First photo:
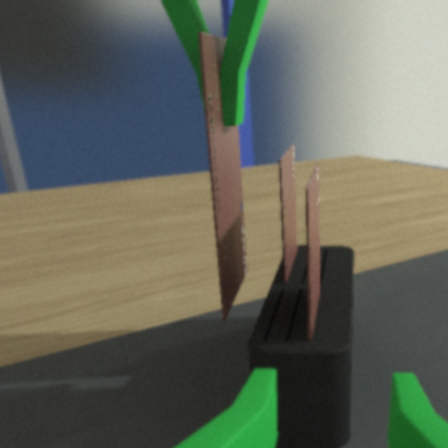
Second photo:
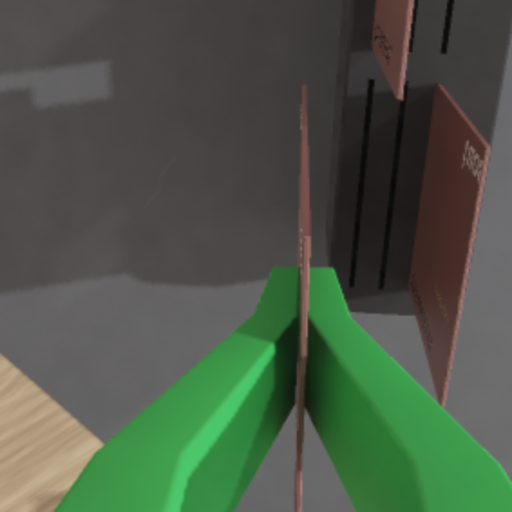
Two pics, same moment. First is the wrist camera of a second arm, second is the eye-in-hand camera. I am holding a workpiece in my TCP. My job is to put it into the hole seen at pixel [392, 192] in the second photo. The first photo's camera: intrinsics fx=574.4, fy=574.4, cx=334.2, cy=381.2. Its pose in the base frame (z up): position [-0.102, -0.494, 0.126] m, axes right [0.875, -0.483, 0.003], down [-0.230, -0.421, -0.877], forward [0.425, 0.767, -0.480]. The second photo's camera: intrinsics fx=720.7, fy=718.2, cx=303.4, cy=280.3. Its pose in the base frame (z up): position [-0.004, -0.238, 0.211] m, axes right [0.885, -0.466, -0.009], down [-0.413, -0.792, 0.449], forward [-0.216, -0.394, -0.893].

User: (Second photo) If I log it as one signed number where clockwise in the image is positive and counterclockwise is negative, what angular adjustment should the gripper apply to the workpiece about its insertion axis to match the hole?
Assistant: 2°

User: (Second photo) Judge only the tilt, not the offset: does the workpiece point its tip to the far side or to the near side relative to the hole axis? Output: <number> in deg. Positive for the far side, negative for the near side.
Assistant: 0

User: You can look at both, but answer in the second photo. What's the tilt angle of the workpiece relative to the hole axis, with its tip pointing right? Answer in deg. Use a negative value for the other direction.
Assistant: -1

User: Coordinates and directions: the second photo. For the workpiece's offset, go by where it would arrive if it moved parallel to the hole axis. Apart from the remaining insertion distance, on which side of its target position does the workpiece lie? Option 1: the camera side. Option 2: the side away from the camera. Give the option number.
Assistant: 1

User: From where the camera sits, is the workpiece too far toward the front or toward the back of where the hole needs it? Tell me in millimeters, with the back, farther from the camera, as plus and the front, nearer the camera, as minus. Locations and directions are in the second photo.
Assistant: -4.3 mm

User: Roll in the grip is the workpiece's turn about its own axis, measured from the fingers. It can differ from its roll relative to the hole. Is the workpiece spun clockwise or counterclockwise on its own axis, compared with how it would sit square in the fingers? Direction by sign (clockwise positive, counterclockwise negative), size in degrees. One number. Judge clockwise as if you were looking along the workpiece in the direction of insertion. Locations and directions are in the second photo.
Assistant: 0

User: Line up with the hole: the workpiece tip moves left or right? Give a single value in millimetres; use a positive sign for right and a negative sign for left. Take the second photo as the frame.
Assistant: 22.2

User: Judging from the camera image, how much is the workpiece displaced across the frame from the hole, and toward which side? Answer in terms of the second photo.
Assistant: 22.2 mm toward the left

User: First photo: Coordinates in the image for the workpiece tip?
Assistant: (236, 294)

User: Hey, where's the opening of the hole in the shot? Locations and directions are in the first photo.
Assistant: (294, 312)

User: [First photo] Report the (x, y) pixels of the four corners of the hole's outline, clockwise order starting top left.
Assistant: (299, 289), (302, 289), (289, 340), (285, 340)

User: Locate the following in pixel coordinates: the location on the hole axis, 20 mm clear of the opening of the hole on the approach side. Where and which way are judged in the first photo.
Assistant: (293, 262)

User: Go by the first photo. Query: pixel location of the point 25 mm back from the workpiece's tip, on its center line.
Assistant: (231, 229)

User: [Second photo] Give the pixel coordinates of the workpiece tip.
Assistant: (301, 198)

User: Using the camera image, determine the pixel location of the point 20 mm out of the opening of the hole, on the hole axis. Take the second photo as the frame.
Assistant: (401, 222)

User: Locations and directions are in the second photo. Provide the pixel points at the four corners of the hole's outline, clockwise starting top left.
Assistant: (402, 84), (408, 85), (383, 286), (378, 286)

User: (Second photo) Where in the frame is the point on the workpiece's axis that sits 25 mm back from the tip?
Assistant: (301, 240)

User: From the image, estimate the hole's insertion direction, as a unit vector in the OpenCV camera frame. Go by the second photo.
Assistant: [0.01, -0.45, 0.89]

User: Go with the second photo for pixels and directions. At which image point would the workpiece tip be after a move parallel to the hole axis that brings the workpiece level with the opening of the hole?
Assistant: (301, 188)

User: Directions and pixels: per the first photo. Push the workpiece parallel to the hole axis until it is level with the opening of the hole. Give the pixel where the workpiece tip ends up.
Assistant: (237, 311)
